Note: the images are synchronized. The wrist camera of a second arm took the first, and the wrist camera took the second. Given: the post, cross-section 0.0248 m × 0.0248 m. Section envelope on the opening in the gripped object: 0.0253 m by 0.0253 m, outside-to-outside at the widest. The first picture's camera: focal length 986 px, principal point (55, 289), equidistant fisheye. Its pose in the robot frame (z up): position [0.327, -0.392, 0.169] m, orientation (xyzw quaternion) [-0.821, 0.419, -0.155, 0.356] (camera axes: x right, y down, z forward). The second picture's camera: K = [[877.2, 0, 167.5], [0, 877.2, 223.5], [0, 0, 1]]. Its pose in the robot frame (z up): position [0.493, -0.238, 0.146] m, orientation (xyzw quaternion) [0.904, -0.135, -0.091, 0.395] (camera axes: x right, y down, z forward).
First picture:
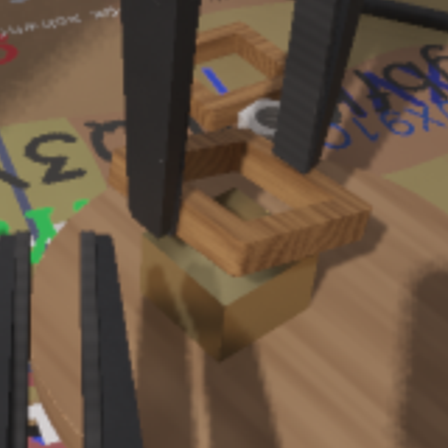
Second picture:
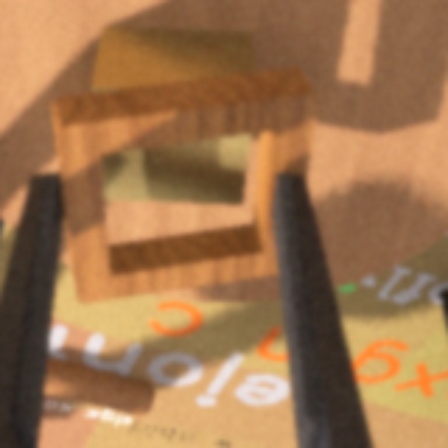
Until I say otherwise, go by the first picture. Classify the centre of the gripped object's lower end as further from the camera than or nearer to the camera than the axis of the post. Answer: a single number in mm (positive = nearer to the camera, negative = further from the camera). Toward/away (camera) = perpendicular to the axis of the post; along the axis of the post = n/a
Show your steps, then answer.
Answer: The first picture: leading end at (236, 210), post at (230, 242)
The second picture: leading end at (179, 177), post at (172, 150)
Let g be the gap along the axis, d the offset away from the first picture's camera, and s the offset to the right in the first picture
s ≈ 0.5 mm
In the first picture it looks 6.2 mm out along the axis: 0.75 g + 0.66 d = 6.2
In the second picture it looks 4.1 mm out along the axis: 0.68 g - 0.54 d + 0.5 s = 4.1
Solving: g = 6.9 mm, d = 1.6 mm
=> -1.6
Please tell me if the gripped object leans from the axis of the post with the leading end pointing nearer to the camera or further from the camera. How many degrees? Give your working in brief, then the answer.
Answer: If it were straight, the gripped object would be seen about 51° from end-on
It's seen about 64° from end-on
Its rear end leans 64 - 51 = 13° further from the camera, so its leading end points nearer to the camera
=> Nearer, 13 deg
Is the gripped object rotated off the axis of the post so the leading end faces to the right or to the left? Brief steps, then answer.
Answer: Leading end at (236, 210)
10 mm back along its center line: (248, 163)
If it were straight, that would be at (240, 168)
The difference has a component of 7.5 px to the right
At about 5.37 px/mm, that's 7.5 / 5.37 = 1.4 mm
Its rear end leans asin(1.4 / 10) = 8° that way, so its leading end points to the left
=> Left
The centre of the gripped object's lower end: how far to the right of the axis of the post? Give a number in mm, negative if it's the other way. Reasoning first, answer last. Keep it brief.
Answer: Leading end at (236, 210), post at (230, 242)
Gap along the axis ≈ 6.9 mm
Pushed straight on, it lands at (233, 237)
Its miss has a component of 2.4 px to the right
Scale that way ≈ 5.11 px/mm
Offset = 2.4 / 5.11 = 0.5 mm
=> 0.5
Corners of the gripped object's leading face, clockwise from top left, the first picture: (103, 181), (237, 155), (365, 239), (234, 280)
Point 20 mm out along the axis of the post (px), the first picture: (238, 160)
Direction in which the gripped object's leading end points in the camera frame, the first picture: [-0.14, 0.83, 0.54]
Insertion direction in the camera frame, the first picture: [0.04, 0.71, 0.70]
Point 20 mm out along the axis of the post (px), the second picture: (165, 243)
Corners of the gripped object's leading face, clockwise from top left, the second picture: (50, 96), (304, 64), (282, 241), (72, 273)
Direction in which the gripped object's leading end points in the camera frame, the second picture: [-0.20, -0.69, 0.70]
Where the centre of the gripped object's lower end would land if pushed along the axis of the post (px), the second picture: (181, 147)
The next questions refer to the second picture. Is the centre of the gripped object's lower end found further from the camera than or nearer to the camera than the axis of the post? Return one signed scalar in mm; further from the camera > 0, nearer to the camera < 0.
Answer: -0.8
